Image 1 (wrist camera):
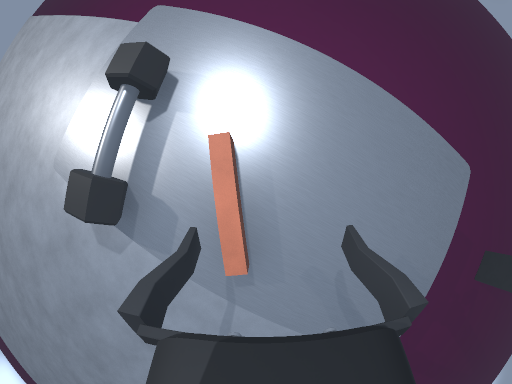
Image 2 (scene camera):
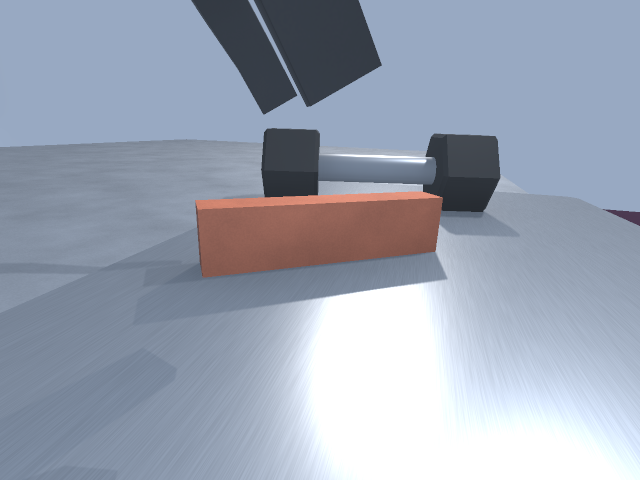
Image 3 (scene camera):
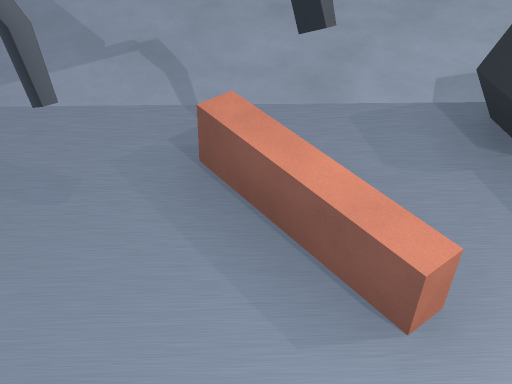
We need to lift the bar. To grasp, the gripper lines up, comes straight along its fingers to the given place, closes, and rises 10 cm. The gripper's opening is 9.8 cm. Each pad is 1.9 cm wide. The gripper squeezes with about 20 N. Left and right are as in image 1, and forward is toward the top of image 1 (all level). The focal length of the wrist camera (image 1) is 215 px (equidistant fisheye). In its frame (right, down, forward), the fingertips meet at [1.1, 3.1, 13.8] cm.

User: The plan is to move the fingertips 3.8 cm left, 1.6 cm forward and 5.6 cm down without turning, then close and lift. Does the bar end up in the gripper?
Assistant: Yes.

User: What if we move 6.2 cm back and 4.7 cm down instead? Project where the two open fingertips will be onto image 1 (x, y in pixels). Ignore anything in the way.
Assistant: [216, 294] and [320, 292]
